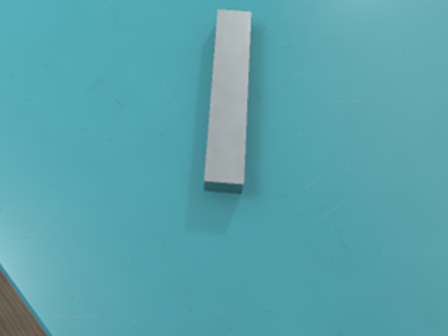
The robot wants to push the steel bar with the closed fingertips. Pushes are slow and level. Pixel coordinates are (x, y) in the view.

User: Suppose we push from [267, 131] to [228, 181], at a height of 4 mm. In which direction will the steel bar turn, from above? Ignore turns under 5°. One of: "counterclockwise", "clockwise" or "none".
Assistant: clockwise

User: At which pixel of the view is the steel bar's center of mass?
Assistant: [228, 95]
